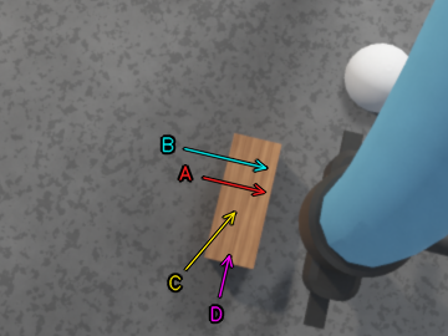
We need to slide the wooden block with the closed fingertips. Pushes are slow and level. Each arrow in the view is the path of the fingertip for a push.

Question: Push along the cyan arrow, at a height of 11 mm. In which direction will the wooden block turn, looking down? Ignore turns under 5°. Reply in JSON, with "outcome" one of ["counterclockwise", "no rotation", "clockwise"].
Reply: {"outcome": "clockwise"}
